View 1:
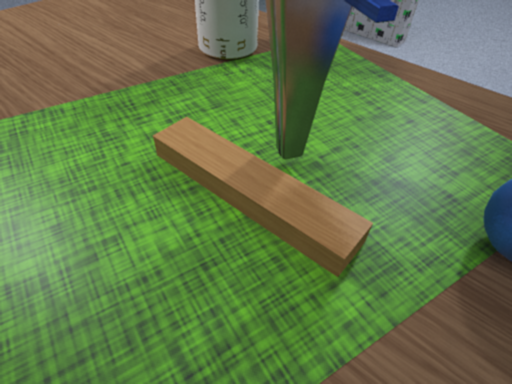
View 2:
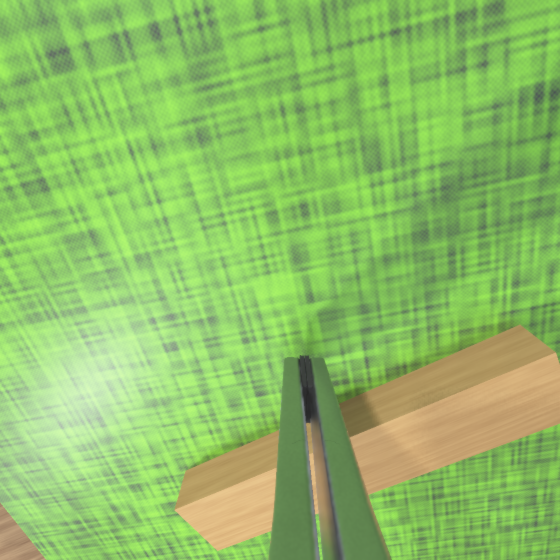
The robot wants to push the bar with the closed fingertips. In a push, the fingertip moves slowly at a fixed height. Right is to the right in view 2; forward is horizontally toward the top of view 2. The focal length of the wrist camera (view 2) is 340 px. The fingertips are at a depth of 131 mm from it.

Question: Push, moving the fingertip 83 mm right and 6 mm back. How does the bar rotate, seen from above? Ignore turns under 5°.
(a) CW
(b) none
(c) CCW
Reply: a

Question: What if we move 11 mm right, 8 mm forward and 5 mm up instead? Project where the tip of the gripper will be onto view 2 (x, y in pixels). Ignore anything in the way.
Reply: (334, 363)

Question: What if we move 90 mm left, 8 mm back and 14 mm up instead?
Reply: (51, 415)
